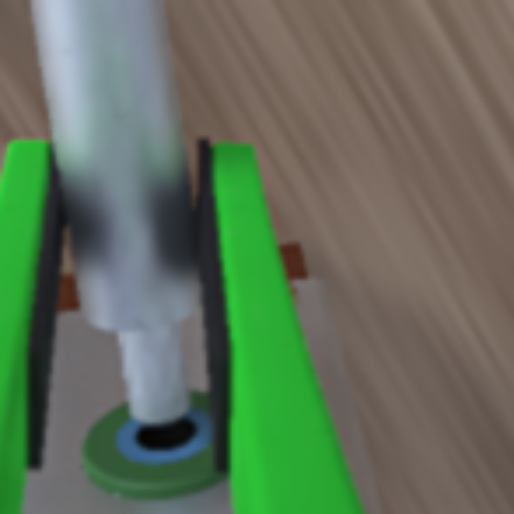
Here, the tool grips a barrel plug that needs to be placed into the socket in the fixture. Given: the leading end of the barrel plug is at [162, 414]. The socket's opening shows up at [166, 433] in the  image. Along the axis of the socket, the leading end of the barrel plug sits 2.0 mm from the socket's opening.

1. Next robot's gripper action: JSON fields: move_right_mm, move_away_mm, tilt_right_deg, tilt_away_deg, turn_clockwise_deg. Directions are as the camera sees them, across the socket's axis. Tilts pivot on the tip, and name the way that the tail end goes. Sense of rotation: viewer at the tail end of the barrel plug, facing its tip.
{"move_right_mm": 0.1, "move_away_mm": 0.0, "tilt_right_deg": 0, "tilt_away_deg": 0, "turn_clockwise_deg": 0}
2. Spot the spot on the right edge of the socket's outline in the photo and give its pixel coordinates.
[197, 428]
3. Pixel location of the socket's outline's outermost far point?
[163, 417]
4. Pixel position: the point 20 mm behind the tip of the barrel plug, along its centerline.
[129, 204]
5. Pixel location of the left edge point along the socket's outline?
[134, 439]
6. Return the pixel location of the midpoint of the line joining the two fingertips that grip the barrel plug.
[131, 182]
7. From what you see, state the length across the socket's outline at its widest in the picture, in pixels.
64
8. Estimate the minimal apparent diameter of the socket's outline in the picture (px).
35
